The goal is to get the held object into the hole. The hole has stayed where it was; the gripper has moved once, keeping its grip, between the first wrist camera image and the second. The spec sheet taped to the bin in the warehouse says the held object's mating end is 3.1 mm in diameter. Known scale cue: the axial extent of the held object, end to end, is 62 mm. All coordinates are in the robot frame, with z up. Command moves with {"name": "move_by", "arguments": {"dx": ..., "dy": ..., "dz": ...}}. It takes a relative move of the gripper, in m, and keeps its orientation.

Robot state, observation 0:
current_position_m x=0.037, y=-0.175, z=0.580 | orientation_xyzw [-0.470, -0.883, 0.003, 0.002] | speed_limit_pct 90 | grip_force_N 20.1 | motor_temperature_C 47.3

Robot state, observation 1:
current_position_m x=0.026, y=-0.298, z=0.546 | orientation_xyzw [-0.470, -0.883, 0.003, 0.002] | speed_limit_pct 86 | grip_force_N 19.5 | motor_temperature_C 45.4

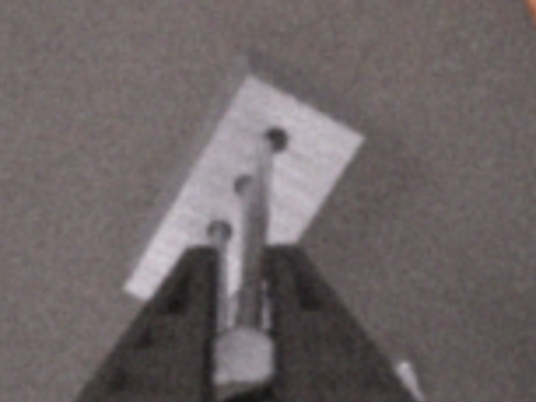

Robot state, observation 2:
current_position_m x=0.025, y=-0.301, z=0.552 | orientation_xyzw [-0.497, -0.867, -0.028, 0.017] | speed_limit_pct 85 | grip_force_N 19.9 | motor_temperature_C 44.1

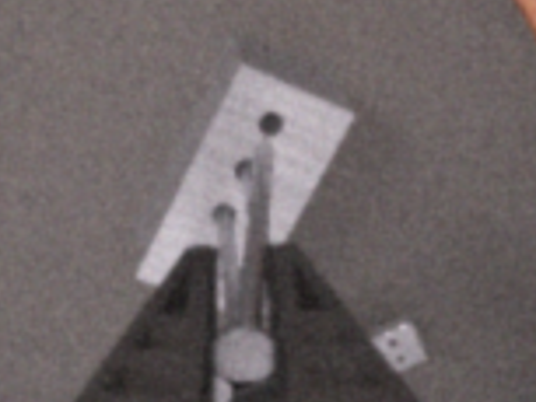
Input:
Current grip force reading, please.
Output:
19.9 N

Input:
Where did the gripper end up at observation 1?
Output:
x=0.026, y=-0.298, z=0.546
